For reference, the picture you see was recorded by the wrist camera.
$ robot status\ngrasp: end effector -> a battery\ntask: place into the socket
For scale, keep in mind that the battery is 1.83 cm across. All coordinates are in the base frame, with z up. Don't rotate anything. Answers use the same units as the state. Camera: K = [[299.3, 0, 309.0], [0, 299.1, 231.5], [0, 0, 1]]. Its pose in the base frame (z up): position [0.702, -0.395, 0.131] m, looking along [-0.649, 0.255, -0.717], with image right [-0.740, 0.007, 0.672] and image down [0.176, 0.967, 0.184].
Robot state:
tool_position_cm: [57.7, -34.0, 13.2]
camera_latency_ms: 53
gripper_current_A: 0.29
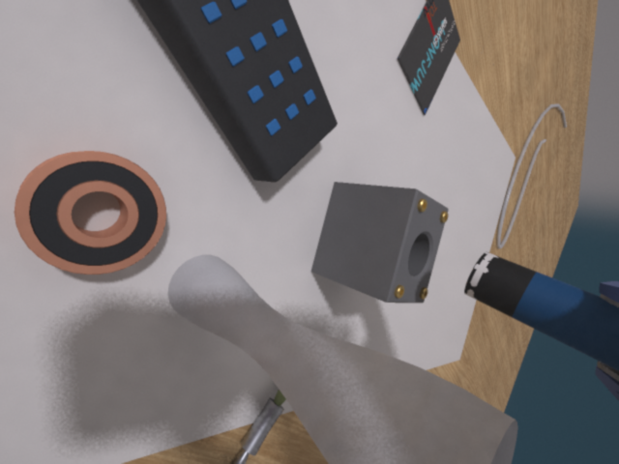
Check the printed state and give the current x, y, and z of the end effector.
[57.7, -34.0, 13.2]
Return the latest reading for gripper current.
0.29 A
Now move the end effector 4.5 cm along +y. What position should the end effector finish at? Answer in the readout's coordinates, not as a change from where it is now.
[57.7, -29.5, 13.2]
